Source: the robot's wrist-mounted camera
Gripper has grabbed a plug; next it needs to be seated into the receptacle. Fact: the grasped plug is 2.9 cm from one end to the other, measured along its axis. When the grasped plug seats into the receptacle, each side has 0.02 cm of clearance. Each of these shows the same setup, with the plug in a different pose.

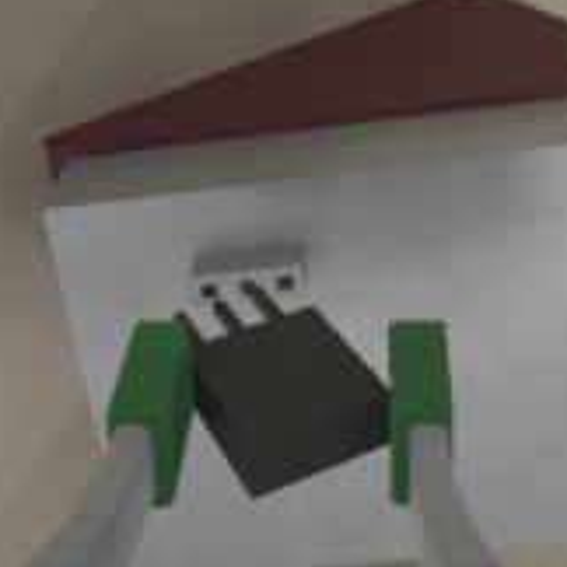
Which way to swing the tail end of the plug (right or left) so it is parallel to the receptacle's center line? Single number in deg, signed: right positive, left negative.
-28
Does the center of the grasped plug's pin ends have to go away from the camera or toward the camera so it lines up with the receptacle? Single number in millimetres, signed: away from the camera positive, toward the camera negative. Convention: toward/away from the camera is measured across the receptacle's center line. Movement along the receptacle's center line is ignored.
3.6
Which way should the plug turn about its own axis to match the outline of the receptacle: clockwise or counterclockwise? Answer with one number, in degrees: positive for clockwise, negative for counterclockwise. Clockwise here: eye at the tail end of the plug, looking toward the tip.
-7
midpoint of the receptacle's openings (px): (246, 288)

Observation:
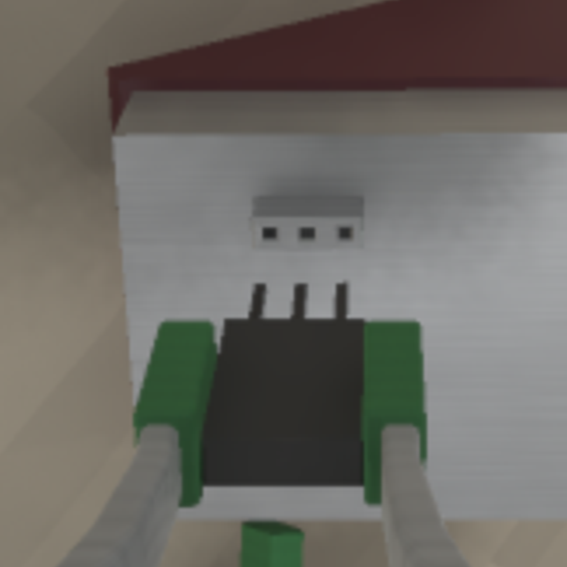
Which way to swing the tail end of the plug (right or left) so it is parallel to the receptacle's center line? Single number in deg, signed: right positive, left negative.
0
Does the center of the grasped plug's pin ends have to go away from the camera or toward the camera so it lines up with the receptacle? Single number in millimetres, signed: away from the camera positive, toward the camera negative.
0.0
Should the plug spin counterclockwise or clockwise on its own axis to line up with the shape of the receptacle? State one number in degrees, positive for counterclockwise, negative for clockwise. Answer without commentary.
0
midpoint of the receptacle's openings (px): (307, 235)

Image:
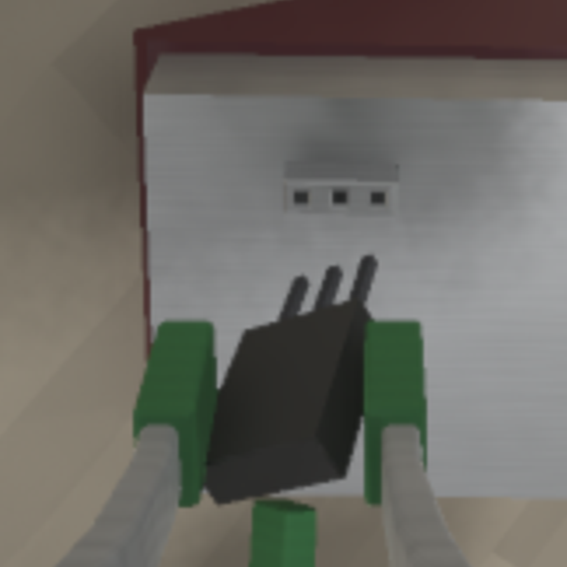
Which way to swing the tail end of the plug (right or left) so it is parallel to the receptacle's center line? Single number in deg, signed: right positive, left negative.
13
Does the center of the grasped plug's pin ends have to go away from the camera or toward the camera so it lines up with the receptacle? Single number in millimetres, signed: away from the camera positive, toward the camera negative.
-3.5
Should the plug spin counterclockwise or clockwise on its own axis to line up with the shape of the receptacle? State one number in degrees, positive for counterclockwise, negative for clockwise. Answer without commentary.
-31
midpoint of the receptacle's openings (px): (339, 199)
